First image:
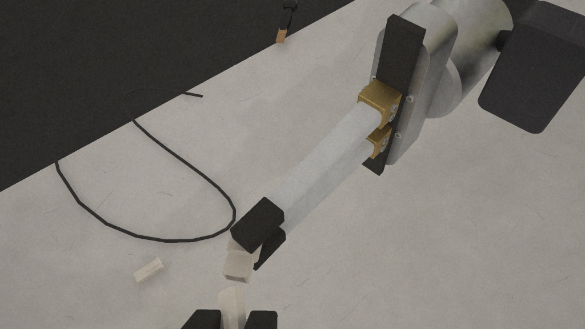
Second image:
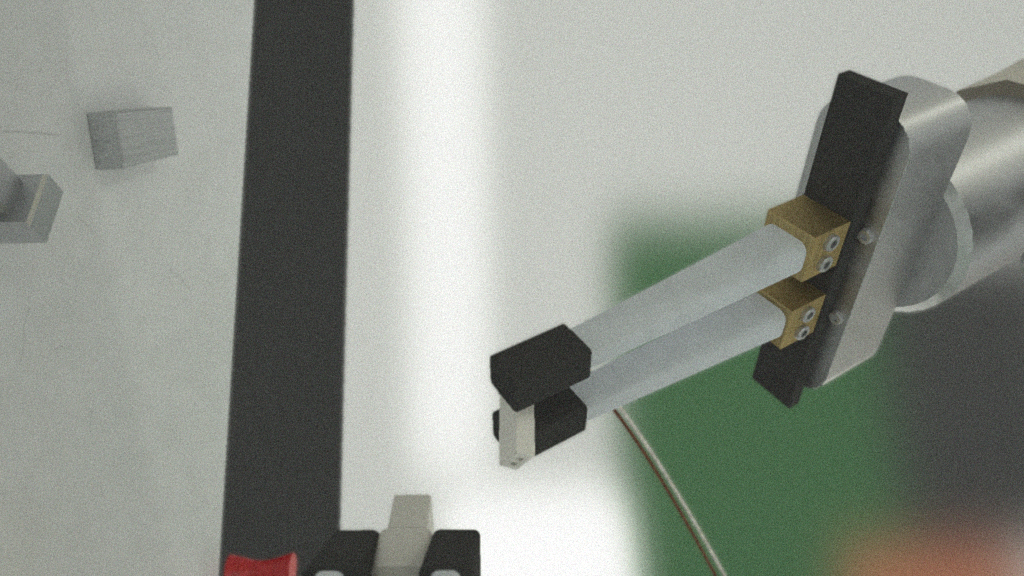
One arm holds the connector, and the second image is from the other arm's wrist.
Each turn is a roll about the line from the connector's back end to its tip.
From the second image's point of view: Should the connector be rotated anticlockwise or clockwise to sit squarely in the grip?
anticlockwise
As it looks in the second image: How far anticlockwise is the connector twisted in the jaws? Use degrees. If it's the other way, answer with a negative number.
-31.4
